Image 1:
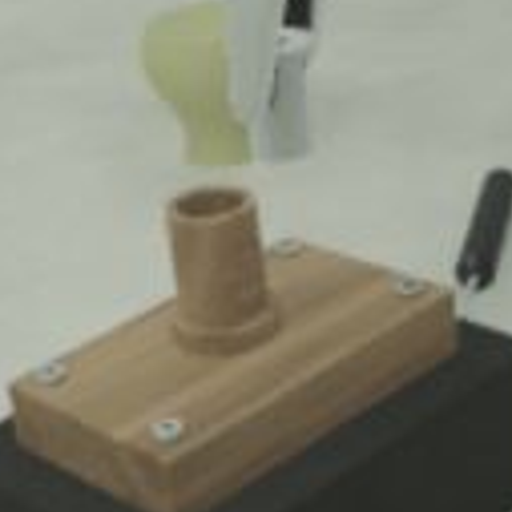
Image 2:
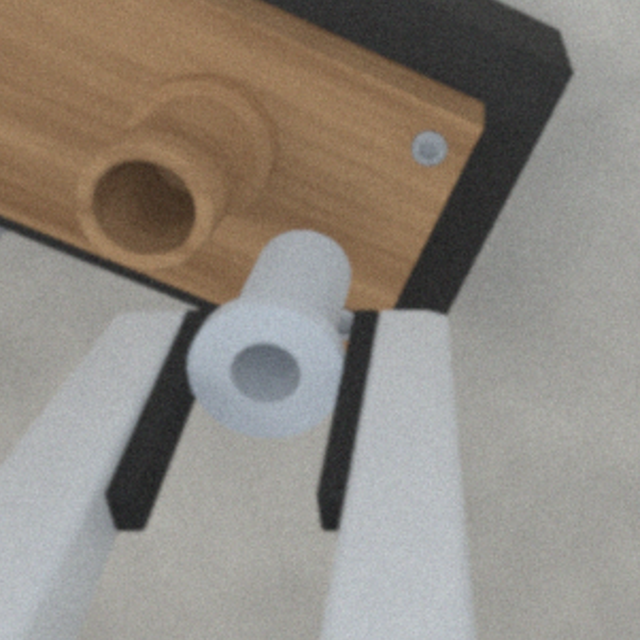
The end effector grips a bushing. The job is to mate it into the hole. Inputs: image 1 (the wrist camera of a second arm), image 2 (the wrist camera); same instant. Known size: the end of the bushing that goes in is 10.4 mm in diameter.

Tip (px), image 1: (281, 151)
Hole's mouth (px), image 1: (209, 202)
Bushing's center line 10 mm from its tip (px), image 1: (276, 96)
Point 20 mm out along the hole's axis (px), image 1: (194, 88)
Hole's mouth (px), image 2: (142, 210)
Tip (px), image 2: (304, 272)
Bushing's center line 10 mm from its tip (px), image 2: (286, 318)
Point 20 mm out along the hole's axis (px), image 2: (60, 297)
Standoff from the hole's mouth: 2 mm
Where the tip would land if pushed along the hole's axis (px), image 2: (307, 265)
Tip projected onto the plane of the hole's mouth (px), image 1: (282, 160)

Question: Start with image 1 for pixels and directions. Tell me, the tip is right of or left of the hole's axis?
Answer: Right

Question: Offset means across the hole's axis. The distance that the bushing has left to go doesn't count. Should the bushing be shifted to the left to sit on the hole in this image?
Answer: Yes

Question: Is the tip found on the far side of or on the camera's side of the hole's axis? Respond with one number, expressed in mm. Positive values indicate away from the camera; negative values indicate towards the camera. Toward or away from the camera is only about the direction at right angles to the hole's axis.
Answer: 14
